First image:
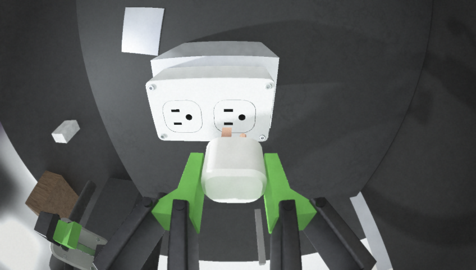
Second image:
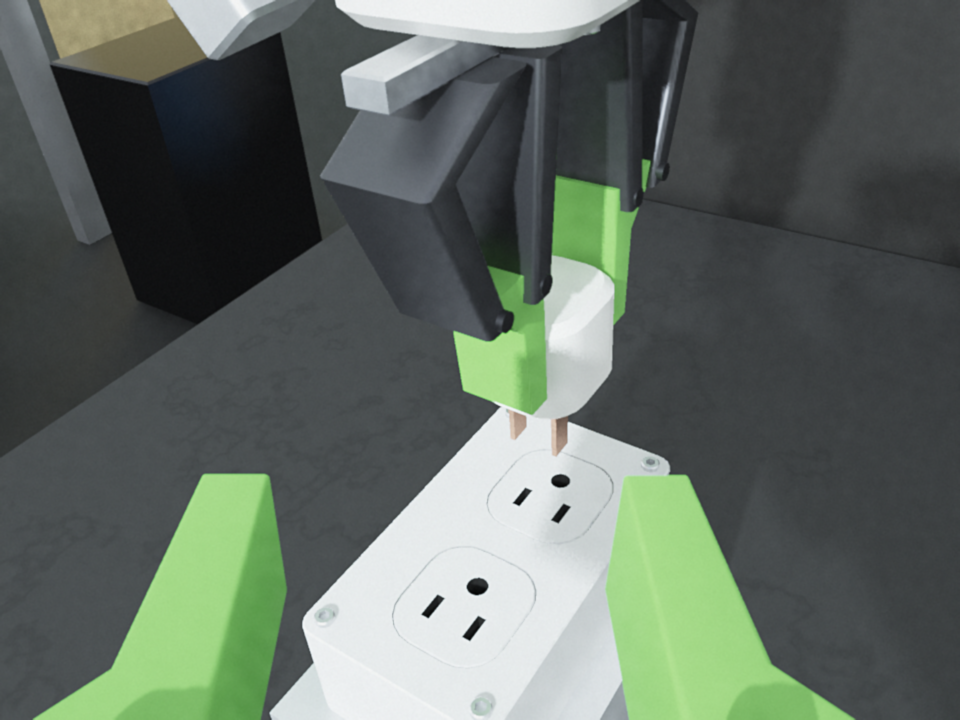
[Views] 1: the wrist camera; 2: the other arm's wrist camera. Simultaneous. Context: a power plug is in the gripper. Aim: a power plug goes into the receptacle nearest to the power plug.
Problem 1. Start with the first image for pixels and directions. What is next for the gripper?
It's lined up and straight, so guide it straight in.
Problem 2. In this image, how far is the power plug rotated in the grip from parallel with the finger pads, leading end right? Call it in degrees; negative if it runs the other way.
0.5
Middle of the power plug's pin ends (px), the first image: [234, 135]
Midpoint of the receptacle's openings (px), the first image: [234, 117]
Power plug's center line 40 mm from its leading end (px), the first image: [233, 181]
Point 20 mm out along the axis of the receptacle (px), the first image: [234, 131]
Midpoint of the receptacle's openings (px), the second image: [550, 493]
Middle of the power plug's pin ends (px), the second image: [548, 430]
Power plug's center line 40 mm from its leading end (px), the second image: [545, 309]
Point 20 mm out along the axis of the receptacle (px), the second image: [549, 442]
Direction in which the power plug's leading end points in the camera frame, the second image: [0.07, 0.79, 0.61]
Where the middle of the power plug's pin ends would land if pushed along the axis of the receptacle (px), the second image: [550, 493]
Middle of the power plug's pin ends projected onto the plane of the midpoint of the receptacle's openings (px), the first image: [234, 117]
